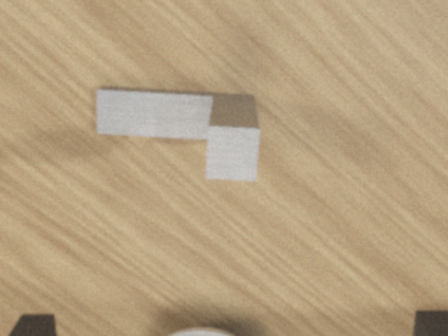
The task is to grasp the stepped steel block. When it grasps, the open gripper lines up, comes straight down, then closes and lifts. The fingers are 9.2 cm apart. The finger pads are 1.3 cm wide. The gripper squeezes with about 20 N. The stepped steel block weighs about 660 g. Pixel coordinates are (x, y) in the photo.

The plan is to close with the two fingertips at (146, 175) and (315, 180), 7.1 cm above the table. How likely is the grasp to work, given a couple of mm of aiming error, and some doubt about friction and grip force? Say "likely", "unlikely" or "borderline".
borderline
